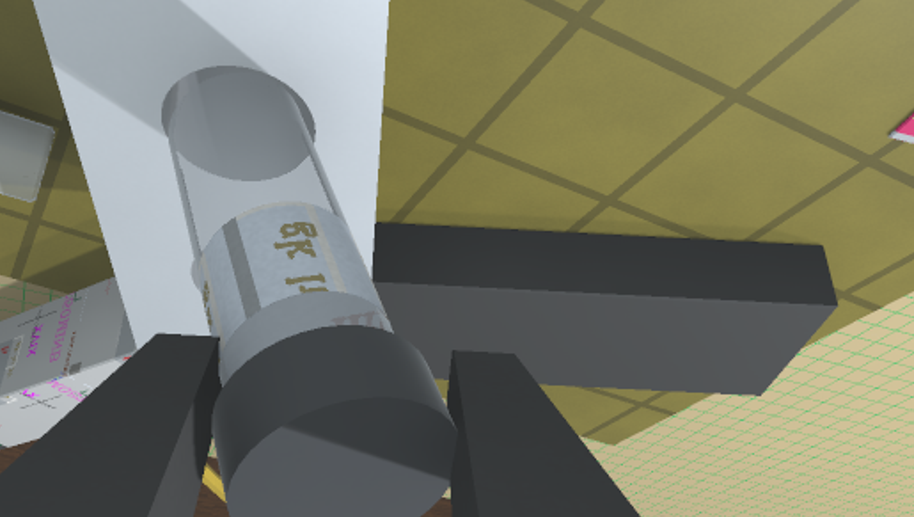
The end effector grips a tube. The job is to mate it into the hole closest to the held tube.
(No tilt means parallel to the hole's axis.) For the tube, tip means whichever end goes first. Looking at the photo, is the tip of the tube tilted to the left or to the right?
To the left.

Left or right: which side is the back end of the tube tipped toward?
Right

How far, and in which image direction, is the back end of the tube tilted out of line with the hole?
15° to the right

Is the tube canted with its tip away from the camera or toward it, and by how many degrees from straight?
Tip away from the camera, 15°

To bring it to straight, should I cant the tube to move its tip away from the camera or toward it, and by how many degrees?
Tip toward the camera, 15°

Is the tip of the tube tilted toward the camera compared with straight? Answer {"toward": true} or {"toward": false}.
{"toward": false}

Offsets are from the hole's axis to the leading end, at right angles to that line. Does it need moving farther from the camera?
Yes.
